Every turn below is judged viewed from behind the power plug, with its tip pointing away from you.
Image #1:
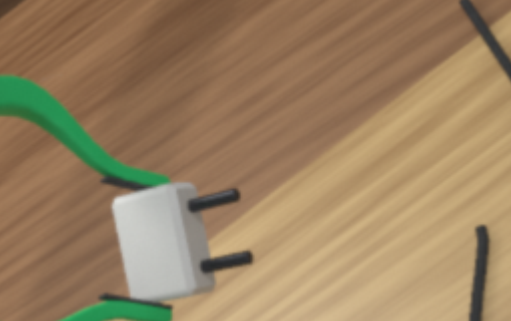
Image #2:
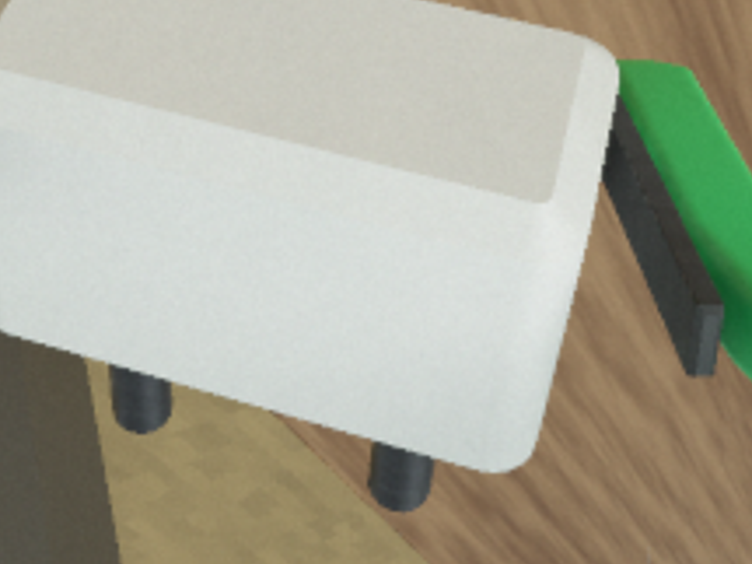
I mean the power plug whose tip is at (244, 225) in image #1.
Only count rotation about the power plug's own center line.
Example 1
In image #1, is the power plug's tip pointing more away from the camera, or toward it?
toward

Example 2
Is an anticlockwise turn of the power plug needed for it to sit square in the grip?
yes

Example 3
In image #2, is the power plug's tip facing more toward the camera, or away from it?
away
